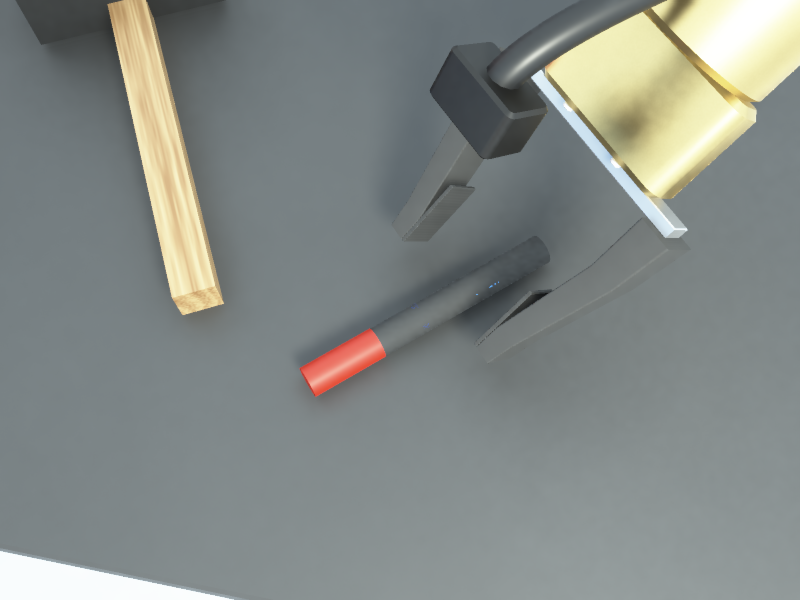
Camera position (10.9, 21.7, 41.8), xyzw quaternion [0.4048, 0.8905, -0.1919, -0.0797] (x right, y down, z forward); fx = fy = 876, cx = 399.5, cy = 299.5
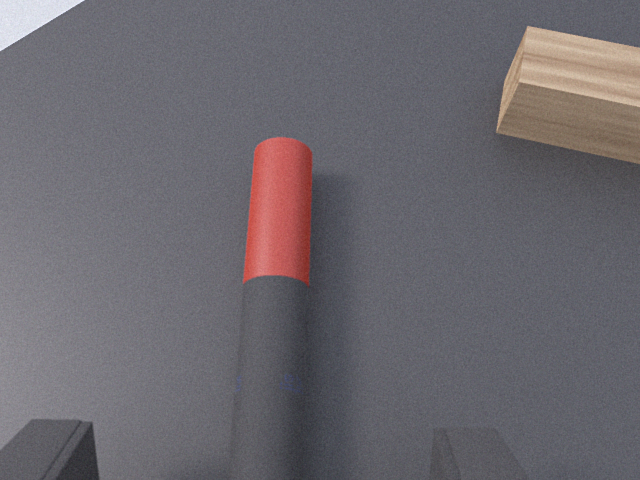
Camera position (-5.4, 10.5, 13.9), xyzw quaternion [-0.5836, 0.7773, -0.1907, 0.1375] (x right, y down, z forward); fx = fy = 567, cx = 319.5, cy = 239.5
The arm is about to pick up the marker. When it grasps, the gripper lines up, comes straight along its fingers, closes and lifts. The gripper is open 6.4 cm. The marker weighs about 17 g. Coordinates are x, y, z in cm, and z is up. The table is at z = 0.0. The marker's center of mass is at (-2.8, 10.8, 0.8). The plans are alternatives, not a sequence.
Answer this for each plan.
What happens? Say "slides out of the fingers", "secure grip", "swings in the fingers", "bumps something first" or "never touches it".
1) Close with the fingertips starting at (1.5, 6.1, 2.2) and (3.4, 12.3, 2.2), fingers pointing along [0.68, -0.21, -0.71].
slides out of the fingers
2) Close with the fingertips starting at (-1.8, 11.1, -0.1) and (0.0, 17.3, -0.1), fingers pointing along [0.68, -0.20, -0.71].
bumps something first
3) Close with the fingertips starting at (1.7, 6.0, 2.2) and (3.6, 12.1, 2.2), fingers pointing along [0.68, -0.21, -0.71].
slides out of the fingers
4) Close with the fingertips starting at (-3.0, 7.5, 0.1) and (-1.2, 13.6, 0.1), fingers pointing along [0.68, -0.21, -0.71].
bumps something first
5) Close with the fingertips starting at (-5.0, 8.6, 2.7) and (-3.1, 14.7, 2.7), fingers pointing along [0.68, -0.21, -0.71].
never touches it
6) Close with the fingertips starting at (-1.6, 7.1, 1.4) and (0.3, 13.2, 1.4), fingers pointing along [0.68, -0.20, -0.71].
secure grip
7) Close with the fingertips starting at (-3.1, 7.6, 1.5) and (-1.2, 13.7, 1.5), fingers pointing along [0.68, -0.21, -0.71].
secure grip
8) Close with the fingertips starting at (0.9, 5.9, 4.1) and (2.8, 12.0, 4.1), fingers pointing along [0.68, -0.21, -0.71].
never touches it
